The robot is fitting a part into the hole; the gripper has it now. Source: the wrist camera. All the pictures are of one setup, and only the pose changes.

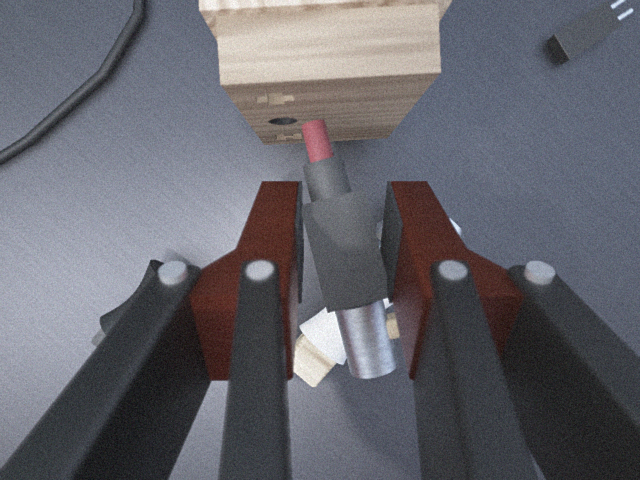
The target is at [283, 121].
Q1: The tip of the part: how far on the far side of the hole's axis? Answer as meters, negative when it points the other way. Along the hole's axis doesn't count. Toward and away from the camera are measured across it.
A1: -0.0058

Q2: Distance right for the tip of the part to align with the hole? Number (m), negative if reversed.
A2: -0.0078

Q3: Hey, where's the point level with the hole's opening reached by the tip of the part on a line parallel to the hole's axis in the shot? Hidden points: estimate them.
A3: [312, 114]

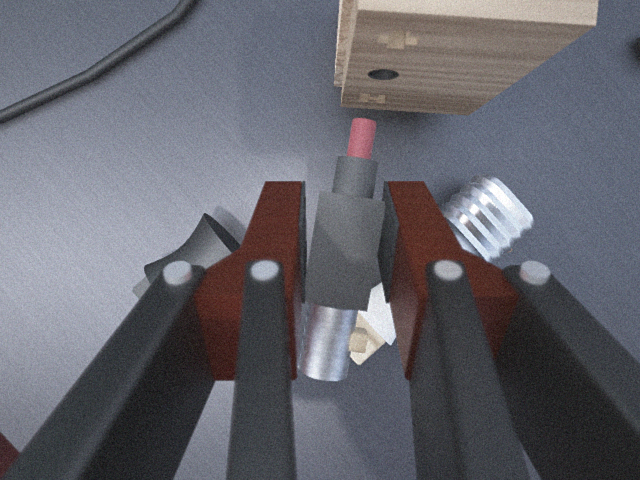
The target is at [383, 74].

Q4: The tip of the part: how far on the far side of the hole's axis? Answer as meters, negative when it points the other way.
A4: 0.0002

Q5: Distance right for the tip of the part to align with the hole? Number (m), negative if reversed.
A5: 0.0039

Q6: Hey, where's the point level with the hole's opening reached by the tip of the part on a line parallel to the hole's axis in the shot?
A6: [367, 74]

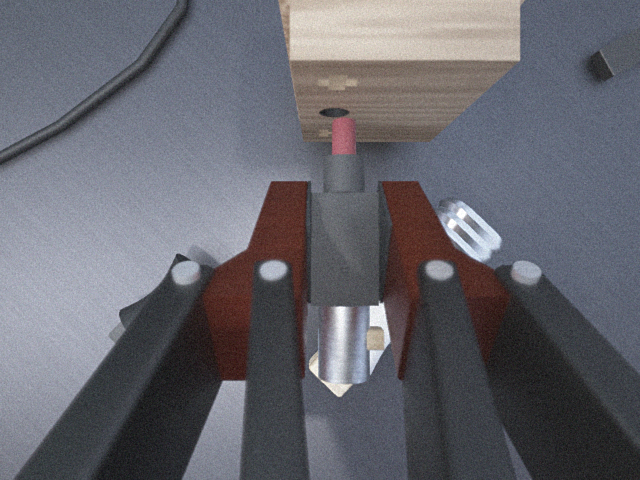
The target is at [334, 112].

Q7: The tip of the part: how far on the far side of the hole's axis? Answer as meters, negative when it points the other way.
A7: 0.0014

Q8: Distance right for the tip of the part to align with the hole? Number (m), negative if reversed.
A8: -0.0026

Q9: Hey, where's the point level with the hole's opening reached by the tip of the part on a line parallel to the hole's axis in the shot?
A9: [344, 114]

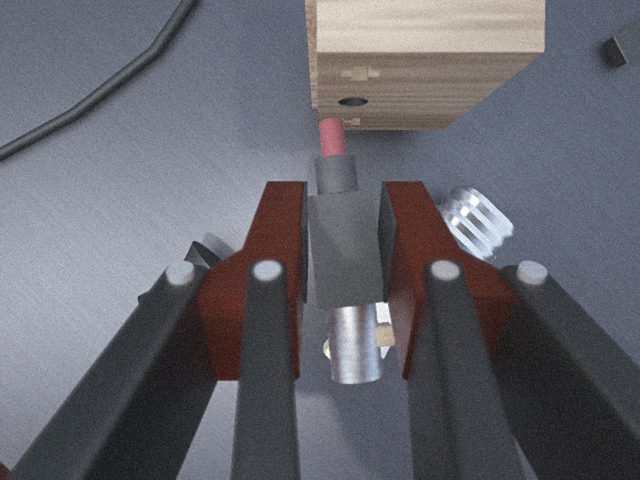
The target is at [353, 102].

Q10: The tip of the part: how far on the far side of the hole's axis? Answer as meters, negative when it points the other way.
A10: -0.0006

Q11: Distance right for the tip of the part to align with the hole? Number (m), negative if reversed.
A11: 0.0058

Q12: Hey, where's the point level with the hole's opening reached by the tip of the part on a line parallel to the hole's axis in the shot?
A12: [330, 101]

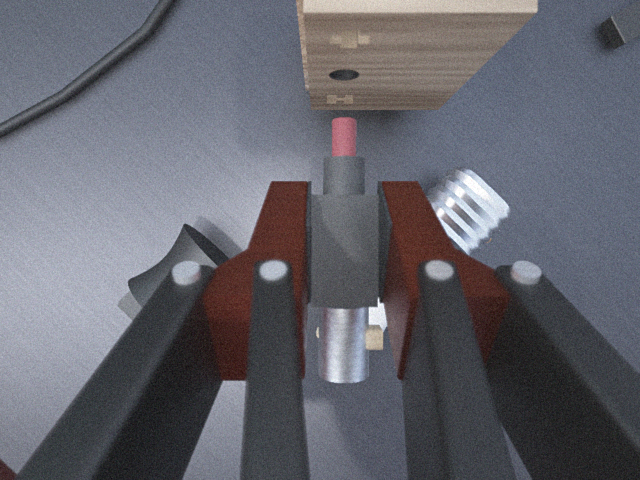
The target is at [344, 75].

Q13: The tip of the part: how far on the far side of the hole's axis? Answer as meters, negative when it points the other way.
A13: 0.0000

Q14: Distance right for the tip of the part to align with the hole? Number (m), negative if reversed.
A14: 0.0000

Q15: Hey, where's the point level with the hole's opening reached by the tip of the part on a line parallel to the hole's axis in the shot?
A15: [344, 75]

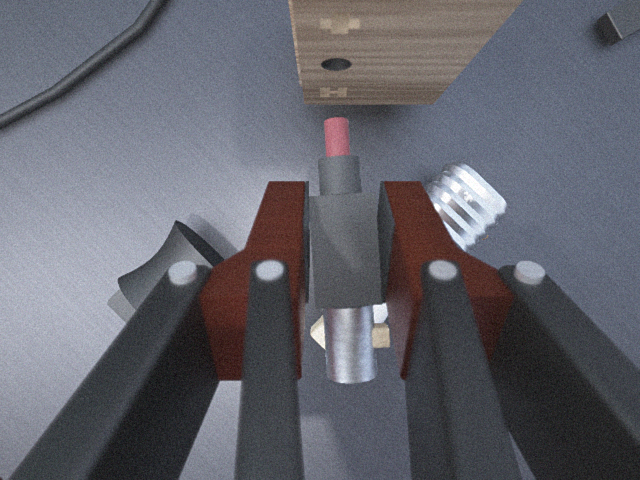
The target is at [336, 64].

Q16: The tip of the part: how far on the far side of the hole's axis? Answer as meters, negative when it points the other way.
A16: 0.0024

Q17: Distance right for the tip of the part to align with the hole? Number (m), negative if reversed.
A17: 0.0000

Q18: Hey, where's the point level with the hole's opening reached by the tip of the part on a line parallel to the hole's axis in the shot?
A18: [336, 68]

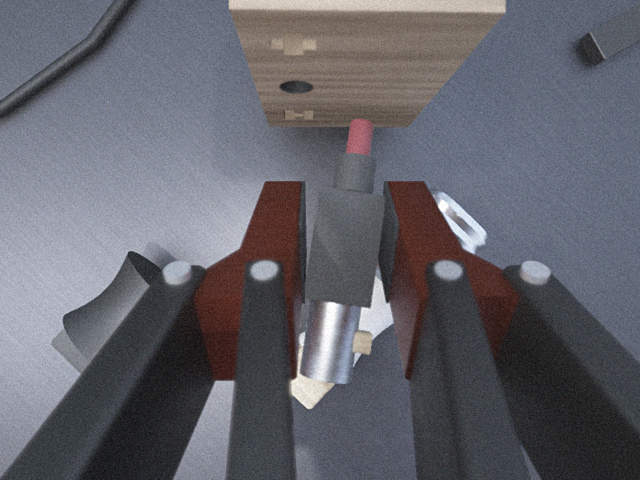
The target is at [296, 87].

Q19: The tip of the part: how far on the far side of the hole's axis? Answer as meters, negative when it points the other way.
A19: 0.0164

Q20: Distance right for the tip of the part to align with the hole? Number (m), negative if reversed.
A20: -0.0162

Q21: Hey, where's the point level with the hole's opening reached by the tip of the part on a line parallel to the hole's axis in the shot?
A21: [362, 109]

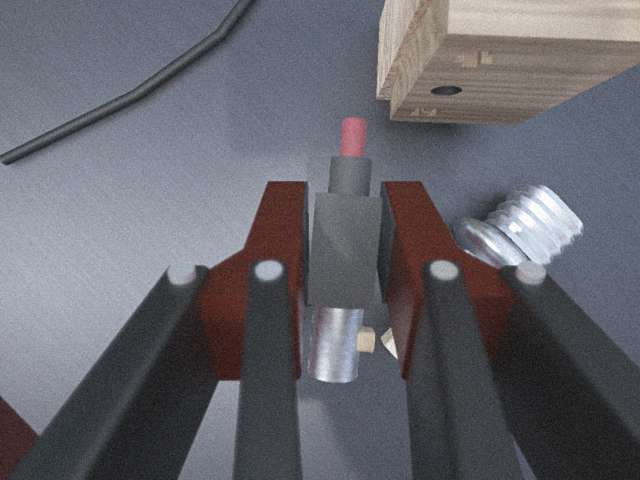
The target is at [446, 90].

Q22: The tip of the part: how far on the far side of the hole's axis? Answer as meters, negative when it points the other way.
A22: -0.0048

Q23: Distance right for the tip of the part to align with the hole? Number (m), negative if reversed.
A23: 0.0228

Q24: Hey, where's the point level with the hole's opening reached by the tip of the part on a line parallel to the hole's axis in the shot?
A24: [356, 86]
